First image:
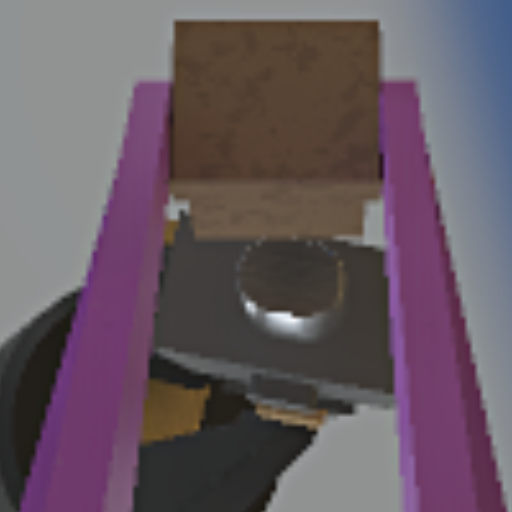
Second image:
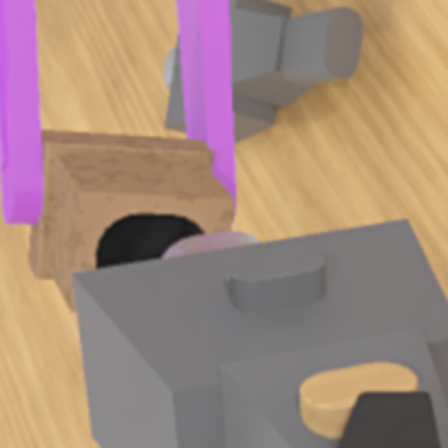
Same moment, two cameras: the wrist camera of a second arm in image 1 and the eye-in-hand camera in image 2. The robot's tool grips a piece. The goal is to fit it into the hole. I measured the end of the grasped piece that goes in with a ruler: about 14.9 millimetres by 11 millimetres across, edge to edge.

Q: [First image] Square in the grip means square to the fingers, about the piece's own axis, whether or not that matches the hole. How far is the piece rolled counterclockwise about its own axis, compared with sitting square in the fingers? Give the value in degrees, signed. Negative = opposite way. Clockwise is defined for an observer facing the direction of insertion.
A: 0
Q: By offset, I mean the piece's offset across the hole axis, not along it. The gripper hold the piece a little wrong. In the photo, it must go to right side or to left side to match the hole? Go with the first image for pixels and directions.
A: Left side
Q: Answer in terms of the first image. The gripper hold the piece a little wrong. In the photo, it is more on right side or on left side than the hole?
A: Right side
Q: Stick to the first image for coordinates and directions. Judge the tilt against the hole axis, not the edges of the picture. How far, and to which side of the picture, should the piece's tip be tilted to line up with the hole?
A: 2° to the right
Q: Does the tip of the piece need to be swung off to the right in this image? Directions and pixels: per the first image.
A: Yes.
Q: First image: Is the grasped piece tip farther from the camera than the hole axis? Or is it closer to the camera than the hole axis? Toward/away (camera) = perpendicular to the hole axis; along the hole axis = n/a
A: closer
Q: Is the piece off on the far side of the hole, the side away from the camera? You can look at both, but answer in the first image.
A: No
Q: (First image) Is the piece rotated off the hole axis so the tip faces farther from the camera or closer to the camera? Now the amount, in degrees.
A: closer, 3 degrees
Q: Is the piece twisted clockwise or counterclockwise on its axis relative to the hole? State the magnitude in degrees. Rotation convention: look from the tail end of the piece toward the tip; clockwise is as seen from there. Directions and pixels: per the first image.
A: counterclockwise, 11 degrees
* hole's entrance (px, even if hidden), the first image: (279, 173)
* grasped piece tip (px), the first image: (290, 276)
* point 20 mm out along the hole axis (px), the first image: (281, 225)
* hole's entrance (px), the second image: (153, 255)
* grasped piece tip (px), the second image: (212, 273)
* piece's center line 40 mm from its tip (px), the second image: (320, 425)
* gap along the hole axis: 23.6 mm
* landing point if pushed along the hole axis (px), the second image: (166, 212)
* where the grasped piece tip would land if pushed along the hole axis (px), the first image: (288, 220)
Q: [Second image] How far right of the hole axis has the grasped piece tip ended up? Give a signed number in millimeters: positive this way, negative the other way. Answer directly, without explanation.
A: 2.3
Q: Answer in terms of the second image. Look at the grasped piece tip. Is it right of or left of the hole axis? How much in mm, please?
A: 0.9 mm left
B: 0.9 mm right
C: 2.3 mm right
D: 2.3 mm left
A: C
